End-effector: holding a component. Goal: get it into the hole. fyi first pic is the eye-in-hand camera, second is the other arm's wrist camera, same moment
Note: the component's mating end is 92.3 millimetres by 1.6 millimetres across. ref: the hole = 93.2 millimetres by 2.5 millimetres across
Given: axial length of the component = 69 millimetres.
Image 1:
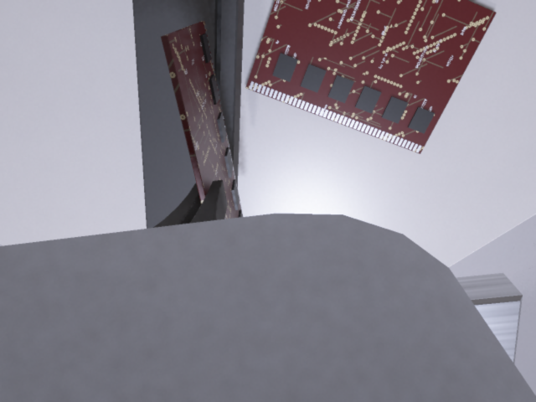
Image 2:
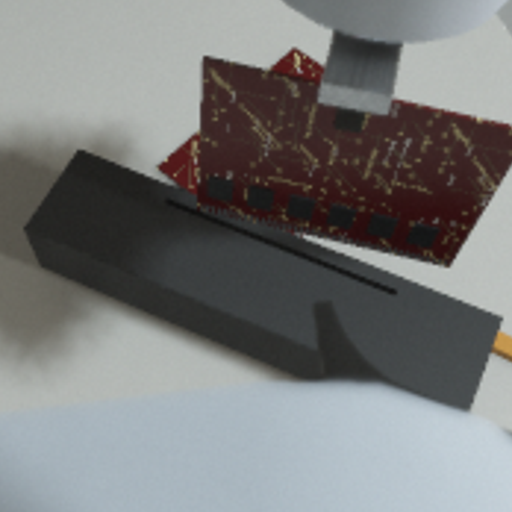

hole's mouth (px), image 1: (217,100)
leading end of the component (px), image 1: (226,140)
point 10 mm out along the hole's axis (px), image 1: (213,105)
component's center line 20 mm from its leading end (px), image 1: (222,157)
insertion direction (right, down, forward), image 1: [0.03, -0.40, 0.92]
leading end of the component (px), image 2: (322,237)
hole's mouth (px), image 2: (277,245)
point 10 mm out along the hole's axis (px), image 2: (279,230)
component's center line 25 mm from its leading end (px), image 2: (336,193)
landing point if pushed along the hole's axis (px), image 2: (320,249)
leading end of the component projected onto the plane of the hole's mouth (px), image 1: (228,136)

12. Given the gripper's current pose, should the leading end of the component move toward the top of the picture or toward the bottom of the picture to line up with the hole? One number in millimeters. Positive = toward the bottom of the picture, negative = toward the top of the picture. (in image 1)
-15

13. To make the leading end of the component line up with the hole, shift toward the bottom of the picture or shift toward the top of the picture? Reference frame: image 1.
up

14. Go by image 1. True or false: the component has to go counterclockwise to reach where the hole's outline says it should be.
False.

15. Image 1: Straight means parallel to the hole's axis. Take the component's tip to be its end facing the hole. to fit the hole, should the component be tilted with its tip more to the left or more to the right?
right

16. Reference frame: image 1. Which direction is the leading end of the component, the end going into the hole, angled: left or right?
left

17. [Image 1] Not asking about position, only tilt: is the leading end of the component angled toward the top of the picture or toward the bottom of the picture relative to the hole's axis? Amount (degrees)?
2° up

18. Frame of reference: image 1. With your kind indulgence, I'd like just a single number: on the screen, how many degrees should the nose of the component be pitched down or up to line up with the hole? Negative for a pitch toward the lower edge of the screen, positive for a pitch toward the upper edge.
-2°
